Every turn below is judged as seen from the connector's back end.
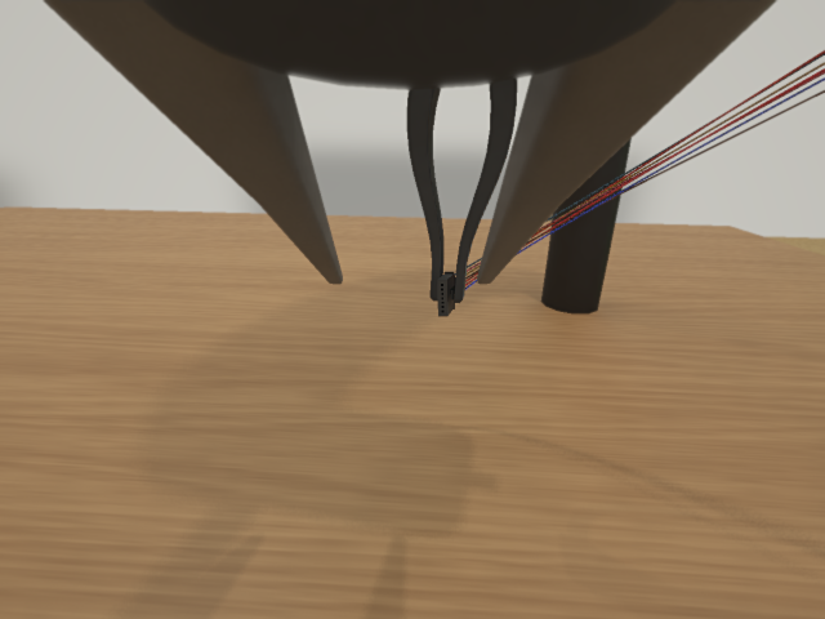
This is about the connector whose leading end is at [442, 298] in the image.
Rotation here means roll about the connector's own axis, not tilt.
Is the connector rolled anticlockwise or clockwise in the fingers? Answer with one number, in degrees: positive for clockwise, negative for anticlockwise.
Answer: 5
